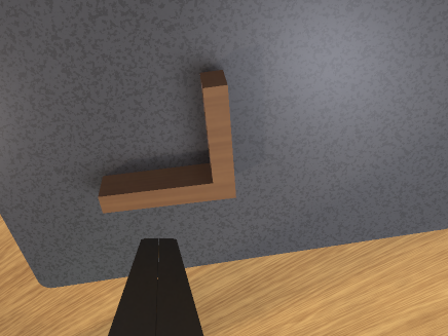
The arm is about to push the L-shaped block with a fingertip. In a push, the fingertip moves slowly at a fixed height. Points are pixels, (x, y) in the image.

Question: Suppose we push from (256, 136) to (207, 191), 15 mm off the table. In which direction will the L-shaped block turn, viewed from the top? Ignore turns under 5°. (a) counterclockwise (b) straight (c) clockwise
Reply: c
